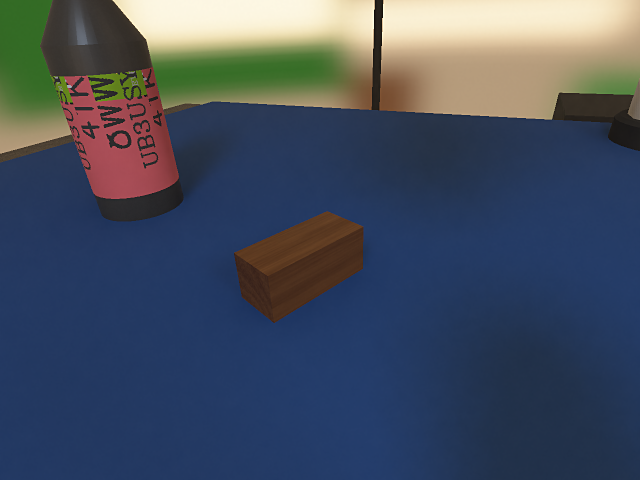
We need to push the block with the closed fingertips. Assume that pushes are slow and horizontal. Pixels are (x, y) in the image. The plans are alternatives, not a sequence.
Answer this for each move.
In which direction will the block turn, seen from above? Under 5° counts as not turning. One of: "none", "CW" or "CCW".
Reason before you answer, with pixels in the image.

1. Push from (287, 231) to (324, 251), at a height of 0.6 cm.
Center of mass: (303, 261)
Looking along the push, its line passes 1.7 cm left of the center of mass.
Pushing on the left turns it clockwise.
Answer: CW

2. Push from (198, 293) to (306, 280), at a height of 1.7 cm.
Center of mass: (303, 261)
Looking along the push, its line passes 2.2 cm right of the center of mass.
Pushing on the right turns it counterclockwise.
Answer: CCW

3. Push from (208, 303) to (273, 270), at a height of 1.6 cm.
Center of mass: (303, 261)
Looking along the push, its line passes 0.2 cm right of the center of mass.
That leaves almost no lever to turn it.
Answer: none

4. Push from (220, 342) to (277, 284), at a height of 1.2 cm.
Center of mass: (303, 261)
The line of the push goes through the center of mass.
That leaves almost no lever to turn it.
Answer: none

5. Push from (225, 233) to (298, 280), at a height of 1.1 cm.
Center of mass: (303, 261)
Looking along the push, its line passes 1.0 cm right of the center of mass.
Pushing on the right turns it counterclockwise.
Answer: CCW

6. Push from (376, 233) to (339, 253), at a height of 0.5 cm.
Center of mass: (303, 261)
The line of the push goes through the center of mass.
That leaves almost no lever to turn it.
Answer: none
